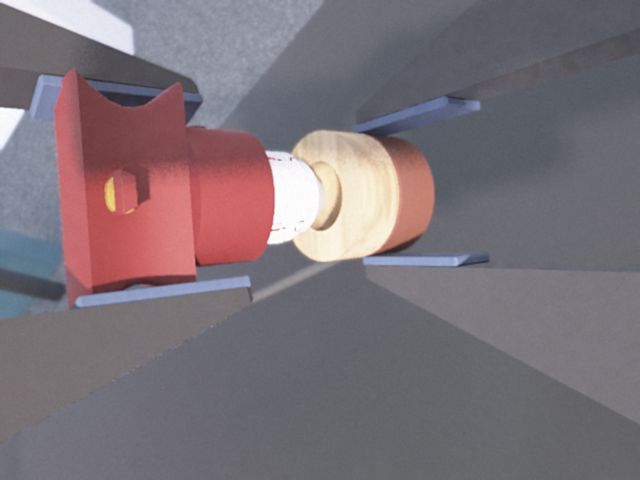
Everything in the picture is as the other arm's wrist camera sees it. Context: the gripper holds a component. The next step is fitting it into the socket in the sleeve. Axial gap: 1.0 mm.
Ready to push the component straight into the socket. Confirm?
Yes. It's lined up and straight, so slide it straight in.
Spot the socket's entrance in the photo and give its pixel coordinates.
(319, 196)
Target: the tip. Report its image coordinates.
(315, 196)
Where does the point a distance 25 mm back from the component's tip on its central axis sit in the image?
(219, 197)
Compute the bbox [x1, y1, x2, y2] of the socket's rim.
[298, 161, 342, 231]
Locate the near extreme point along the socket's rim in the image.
(342, 196)
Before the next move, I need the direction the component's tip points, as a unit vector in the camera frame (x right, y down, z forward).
[0.77, -0.06, 0.63]
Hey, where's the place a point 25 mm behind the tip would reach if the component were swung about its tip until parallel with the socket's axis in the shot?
(218, 197)
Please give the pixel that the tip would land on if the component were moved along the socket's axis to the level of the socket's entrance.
(319, 196)
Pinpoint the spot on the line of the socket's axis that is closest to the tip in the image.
(316, 196)
